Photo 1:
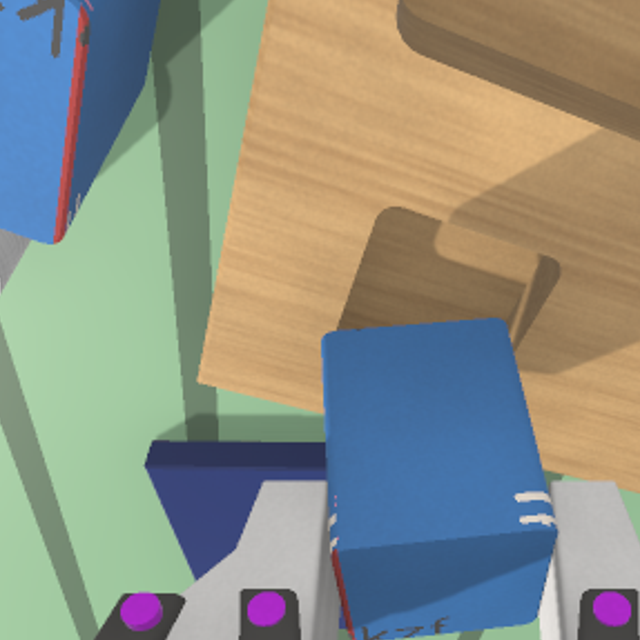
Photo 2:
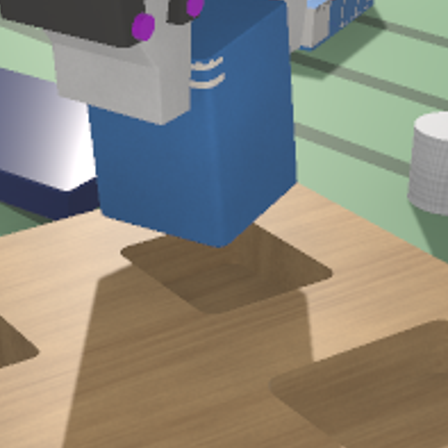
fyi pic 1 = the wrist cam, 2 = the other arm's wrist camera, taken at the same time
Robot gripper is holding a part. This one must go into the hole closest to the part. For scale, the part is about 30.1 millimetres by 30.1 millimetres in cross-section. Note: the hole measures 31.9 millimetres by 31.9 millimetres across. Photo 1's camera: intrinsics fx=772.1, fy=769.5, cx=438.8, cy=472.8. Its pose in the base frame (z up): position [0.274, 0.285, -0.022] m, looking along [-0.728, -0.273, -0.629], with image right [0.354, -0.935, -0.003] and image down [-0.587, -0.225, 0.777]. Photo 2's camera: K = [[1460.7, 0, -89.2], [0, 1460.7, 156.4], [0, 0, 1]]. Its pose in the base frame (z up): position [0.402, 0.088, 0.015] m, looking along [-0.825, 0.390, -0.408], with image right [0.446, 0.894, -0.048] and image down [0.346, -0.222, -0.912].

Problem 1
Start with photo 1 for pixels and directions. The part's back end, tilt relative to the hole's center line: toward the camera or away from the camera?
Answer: away
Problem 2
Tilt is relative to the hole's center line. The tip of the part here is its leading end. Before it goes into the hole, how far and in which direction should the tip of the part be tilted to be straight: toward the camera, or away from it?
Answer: 3° away from the camera
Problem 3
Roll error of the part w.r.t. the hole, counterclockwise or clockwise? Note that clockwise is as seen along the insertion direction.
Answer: counterclockwise
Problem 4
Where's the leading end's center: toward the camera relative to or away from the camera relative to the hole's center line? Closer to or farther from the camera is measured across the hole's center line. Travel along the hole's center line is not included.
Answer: away
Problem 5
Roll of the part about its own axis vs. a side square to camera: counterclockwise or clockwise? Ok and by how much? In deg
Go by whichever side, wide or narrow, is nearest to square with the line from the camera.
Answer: 4 deg clockwise
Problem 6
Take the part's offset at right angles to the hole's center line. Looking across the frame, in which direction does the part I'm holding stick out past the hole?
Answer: To the left.
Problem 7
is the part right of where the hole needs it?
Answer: no
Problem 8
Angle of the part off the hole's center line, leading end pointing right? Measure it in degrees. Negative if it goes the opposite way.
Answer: -7
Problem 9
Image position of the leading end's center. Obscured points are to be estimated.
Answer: (416, 386)
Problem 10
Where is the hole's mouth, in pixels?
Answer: (442, 307)
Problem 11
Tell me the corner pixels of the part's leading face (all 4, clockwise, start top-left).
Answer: (322, 331), (505, 316), (494, 431), (340, 445)
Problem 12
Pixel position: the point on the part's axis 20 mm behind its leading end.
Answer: (429, 479)
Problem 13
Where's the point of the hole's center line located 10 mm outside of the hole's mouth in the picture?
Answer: (442, 346)
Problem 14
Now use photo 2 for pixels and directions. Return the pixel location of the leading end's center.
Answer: (198, 198)
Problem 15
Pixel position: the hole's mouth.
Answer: (224, 262)
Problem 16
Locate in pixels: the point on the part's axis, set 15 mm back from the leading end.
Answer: (192, 133)
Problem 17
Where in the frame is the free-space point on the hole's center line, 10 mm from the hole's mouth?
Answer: (226, 217)
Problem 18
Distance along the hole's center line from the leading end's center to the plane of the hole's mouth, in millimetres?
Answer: 9.8 mm
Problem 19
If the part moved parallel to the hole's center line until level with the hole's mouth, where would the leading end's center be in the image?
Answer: (197, 240)
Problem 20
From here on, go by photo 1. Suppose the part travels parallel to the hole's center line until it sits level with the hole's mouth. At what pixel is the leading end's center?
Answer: (417, 348)
